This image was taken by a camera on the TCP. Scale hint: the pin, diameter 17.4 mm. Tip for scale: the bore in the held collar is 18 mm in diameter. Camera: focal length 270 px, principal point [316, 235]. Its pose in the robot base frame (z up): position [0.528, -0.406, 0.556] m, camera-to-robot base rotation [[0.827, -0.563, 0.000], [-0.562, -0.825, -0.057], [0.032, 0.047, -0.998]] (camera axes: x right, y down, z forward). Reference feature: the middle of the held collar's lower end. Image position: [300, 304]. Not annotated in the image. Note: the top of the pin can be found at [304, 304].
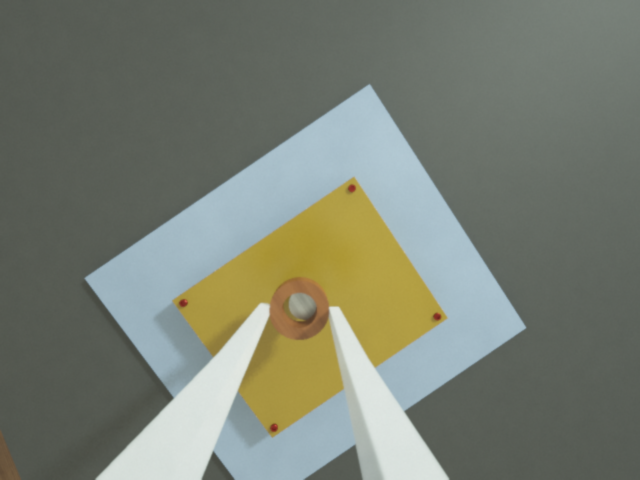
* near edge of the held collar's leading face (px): [302, 276]
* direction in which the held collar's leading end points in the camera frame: [-0.03, -0.05, 1.00]
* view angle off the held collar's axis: 17.1 degrees
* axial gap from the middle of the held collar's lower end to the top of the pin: 0.1 mm
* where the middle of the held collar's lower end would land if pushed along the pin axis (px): [300, 304]
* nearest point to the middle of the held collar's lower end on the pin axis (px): [304, 304]
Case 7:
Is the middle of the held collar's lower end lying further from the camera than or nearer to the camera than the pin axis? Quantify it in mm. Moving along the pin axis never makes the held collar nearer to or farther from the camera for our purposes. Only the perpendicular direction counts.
0.5 mm further
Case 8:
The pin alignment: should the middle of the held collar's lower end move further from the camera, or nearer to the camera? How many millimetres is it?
0.5 mm nearer
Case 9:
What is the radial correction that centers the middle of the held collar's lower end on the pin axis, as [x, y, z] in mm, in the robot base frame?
[2.3, -1.2, 0.0]
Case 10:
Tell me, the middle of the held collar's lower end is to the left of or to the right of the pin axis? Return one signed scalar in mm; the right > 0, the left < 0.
-2.6
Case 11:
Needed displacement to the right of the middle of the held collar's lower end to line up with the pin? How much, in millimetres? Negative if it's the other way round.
+2.6
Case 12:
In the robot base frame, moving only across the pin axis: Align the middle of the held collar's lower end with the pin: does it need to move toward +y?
no
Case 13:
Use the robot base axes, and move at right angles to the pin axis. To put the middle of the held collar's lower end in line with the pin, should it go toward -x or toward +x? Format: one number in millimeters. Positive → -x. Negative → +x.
-2.3
